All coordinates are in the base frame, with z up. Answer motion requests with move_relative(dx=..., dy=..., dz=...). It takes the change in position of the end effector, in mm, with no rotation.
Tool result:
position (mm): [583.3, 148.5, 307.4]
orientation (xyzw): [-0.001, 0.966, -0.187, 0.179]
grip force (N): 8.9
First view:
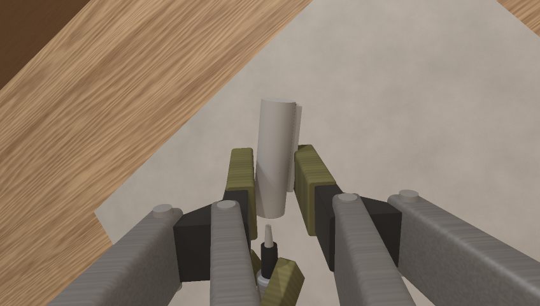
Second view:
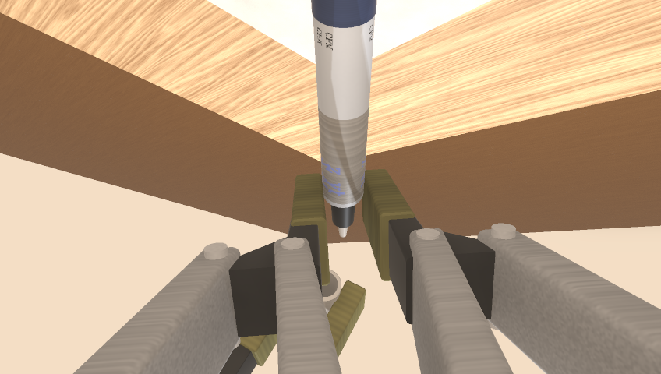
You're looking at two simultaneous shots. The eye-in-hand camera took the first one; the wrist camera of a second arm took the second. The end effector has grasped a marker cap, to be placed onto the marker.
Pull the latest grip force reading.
8.9 N

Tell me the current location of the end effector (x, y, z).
[583.3, 148.5, 307.4]
